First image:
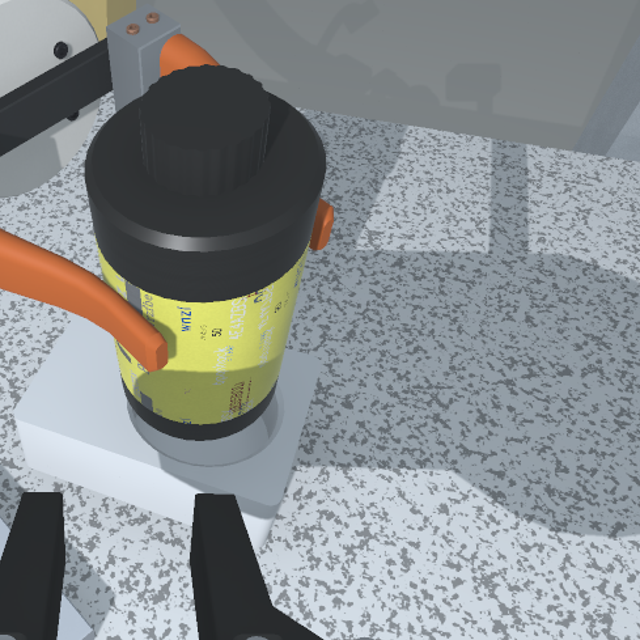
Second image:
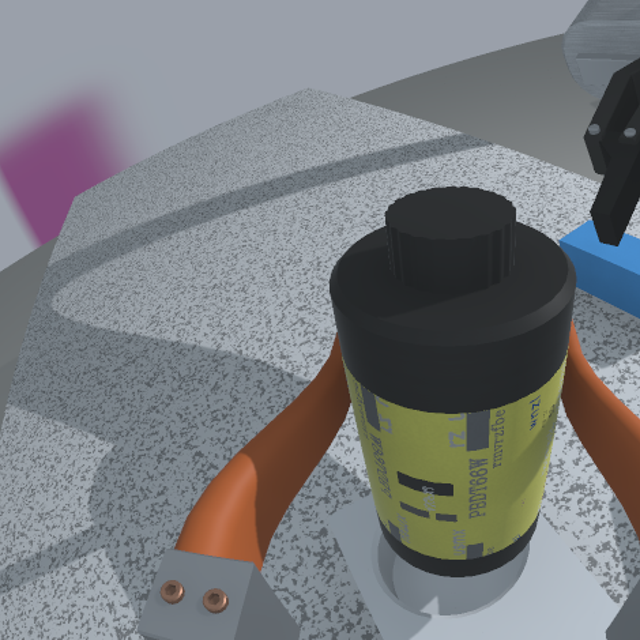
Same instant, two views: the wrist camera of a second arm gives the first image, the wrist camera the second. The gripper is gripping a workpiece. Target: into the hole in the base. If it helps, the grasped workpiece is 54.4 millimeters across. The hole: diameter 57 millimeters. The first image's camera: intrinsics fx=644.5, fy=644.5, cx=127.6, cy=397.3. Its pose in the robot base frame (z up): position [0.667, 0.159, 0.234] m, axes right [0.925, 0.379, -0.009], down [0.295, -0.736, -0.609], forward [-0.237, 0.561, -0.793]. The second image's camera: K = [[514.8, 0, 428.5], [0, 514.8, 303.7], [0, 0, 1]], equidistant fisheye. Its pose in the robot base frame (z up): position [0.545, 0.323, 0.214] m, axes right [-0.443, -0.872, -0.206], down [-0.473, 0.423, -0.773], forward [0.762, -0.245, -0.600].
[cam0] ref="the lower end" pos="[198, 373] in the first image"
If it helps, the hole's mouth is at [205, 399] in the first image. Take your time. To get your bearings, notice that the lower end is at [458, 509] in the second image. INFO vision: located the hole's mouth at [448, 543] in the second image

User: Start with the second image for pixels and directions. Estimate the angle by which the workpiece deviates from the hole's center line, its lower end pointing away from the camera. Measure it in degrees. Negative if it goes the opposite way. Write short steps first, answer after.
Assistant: Lower end at [458, 509]
50 mm back along its center line: [456, 409]
If it were straight, that would be at [428, 420]
The difference has a component of 2.2 px away from the camera
At about 2.79 px/mm, that's 2.2 / 2.79 = 0.8 mm
Its back end leans asin(0.8 / 50) = 1° that way, so its lower end points towards the camera
Answer: -1

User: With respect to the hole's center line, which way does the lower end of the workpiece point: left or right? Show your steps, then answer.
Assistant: Lower end at [458, 509]
50 mm back along its center line: [456, 409]
If it were straight, that would be at [428, 420]
The difference has a component of 30.7 px right
At about 3.7 px/mm, that's 30.7 / 3.7 = 8.3 mm
Its back end leans asin(8.3 / 50) = 10° that way, so its lower end points left
Answer: left
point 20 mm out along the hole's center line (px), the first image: [209, 366]
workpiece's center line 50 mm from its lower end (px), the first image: [200, 283]
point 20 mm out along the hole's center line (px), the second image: [438, 520]
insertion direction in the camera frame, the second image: [0.21, 0.77, 0.60]
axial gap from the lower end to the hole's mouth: 23.4 mm
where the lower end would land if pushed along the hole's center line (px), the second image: [468, 538]
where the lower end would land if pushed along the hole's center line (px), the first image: [193, 412]
